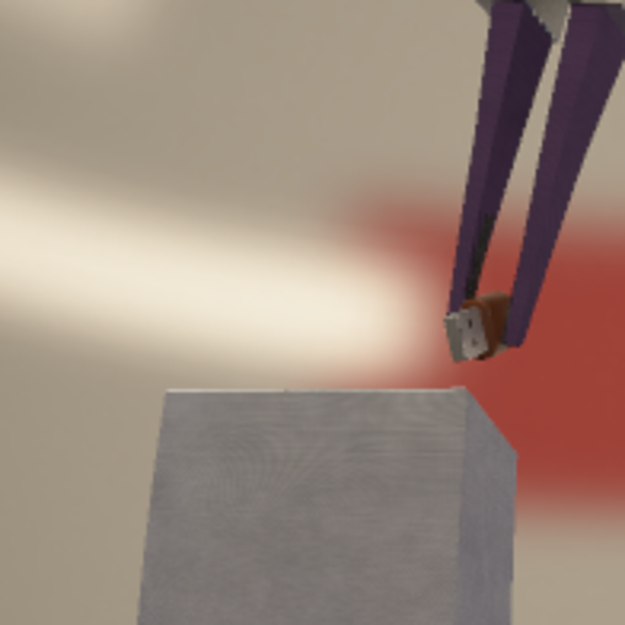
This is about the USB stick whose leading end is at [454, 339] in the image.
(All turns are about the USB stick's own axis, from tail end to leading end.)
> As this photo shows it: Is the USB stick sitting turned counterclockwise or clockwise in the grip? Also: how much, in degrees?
Counterclockwise, 17.3°
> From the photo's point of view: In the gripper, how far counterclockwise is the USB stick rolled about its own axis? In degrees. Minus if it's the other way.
17.3
